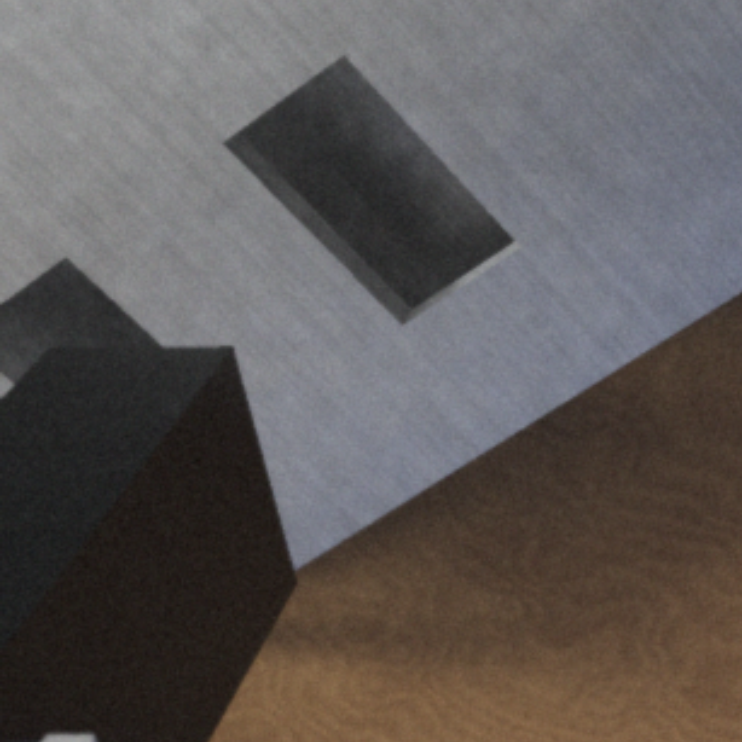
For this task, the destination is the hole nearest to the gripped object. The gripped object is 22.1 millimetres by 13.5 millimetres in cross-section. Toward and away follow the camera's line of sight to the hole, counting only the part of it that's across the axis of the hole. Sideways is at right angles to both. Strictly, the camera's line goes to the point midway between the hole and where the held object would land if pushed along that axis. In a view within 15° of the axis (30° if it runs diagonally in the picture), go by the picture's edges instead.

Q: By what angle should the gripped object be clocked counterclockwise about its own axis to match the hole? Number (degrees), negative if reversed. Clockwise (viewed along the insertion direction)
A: +33

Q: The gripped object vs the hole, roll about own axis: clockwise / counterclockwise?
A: clockwise

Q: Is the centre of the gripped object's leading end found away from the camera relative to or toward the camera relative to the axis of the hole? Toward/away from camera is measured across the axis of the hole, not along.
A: away

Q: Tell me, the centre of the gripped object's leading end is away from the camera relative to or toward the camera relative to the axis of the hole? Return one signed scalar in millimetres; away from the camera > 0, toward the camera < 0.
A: +1.1

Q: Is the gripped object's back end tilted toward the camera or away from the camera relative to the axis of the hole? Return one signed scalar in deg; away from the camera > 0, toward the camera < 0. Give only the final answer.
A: 0
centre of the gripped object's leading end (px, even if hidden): [181, 466]
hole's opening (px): [374, 196]
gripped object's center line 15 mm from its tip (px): [93, 588]
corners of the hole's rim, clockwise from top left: [222, 143], [344, 54], [521, 247], [402, 325]
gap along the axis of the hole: 46.9 mm
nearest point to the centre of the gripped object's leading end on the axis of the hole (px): [185, 456]
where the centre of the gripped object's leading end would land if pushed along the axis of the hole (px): [370, 204]
